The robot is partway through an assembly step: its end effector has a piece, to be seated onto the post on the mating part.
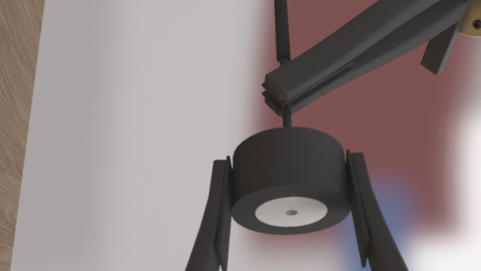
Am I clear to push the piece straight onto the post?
Yes. It's lined up and straight, so slide it straight on.
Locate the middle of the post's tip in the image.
(287, 126)
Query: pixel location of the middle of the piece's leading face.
(288, 156)
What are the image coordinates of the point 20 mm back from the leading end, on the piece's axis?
(291, 208)
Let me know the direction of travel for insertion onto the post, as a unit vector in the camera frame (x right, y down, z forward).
[-0.05, -0.83, 0.56]
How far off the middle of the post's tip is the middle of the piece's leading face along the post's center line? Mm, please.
13.0 mm
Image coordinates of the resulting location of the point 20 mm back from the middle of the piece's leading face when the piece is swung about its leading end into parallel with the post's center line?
(291, 208)
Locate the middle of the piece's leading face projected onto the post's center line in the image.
(289, 156)
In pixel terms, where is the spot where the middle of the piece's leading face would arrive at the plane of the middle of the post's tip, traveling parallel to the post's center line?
(286, 126)
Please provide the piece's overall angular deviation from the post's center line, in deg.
0 deg
